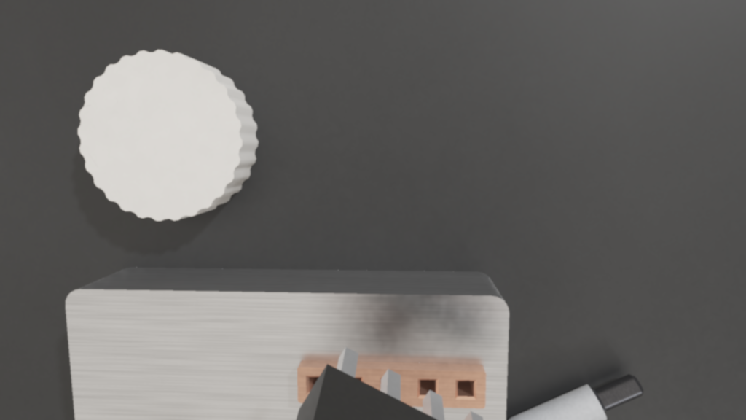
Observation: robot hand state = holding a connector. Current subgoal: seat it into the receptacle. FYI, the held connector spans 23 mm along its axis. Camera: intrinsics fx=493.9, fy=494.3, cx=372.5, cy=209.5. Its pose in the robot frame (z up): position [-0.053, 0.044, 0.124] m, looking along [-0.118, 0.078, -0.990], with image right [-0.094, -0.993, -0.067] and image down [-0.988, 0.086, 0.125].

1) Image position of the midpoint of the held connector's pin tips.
[432, 398]
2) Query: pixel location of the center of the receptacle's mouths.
[390, 387]
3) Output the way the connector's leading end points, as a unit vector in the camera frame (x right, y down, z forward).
[0.06, -0.30, 0.95]
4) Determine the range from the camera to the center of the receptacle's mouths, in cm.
11.2 cm
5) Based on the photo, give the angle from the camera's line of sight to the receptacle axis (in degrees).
27°
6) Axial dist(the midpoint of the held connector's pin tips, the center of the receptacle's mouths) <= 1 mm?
No
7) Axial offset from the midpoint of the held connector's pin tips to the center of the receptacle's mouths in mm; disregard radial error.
20.9 mm
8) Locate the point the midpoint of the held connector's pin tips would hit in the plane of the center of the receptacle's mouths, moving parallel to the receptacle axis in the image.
[427, 348]
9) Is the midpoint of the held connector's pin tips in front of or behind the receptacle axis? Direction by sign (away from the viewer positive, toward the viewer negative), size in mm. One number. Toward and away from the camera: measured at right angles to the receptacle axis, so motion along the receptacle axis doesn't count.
-8.9
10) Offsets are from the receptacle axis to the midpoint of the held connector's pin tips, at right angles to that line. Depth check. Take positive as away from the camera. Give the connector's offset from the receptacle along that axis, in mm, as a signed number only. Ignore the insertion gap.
-8.9
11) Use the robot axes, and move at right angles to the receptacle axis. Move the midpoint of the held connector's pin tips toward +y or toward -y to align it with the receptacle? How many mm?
+y, 8.5 mm
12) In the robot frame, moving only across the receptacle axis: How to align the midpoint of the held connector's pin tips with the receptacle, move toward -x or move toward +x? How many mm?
-x, 8.2 mm
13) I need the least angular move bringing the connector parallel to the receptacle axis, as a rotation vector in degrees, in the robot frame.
[1, 10, 0]
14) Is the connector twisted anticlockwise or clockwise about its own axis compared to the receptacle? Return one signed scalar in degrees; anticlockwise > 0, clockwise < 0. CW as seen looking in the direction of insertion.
-30
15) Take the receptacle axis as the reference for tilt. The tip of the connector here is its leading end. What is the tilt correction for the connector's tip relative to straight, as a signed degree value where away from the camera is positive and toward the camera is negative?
+10°
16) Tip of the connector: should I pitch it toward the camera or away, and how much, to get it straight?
Away, 10°
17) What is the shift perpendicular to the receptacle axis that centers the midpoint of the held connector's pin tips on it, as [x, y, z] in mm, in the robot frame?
[-8.2, 8.5, 0.0]
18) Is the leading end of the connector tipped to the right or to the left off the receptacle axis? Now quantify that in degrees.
0°
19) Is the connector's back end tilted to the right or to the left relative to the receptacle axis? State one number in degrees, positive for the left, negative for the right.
0
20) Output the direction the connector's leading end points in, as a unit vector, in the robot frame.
[0.18, -0.01, -0.98]
